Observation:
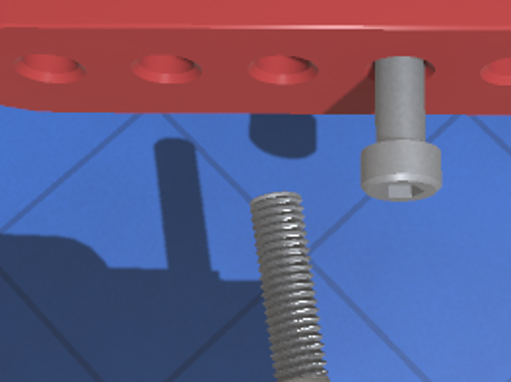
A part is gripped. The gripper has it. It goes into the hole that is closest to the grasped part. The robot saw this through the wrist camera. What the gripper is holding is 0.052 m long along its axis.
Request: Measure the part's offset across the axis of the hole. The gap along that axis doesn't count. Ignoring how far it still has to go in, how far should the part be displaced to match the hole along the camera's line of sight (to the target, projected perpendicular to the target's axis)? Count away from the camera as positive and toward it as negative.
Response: +5.3 mm
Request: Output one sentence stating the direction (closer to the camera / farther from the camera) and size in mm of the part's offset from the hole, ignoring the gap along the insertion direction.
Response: The part is 5.3 mm closer to the camera.
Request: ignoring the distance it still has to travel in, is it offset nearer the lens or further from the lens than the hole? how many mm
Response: nearer the lens, 5.3 mm
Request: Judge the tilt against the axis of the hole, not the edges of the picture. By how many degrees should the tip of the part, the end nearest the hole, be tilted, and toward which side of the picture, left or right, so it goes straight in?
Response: 9° to the right
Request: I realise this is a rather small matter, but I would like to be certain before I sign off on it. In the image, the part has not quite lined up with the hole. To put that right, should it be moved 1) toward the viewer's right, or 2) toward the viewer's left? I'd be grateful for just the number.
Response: 1
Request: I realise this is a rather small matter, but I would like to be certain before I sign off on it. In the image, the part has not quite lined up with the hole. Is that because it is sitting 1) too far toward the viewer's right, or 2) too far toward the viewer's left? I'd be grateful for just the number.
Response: 2
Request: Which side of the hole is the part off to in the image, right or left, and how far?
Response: Left, 0.9 mm
